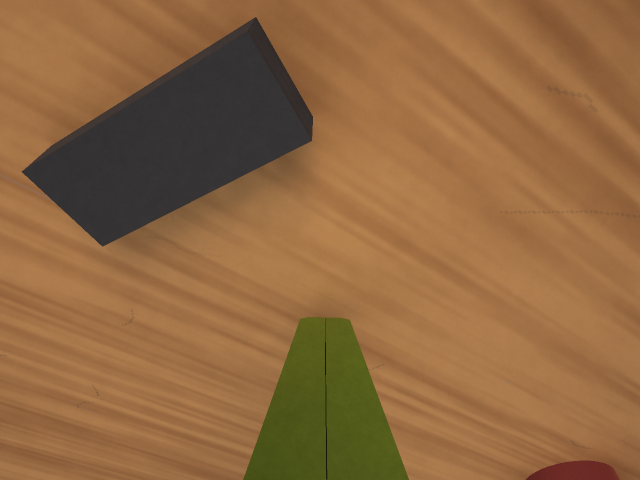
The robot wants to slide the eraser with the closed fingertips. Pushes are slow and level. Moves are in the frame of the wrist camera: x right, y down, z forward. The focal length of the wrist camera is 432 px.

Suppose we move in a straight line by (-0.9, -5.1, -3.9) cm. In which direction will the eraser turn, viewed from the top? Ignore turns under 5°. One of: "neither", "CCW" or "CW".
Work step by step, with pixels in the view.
The push goes from (324, 328) to (273, 89).
In the view, it goes mostly up.
The center of mass is at (171, 143).
The push's line passes right of the center of mass.
Pushing up, right of the center of mass, turns it counterclockwise.
Answer: CCW

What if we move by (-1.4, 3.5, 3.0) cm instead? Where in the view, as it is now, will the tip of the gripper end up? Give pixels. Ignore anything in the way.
(281, 411)

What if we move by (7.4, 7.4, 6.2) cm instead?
(500, 476)
